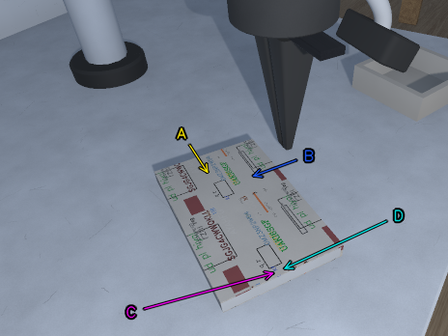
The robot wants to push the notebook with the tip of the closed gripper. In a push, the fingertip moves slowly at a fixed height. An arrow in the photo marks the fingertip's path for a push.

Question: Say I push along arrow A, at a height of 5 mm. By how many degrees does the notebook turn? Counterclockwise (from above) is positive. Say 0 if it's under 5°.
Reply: 0
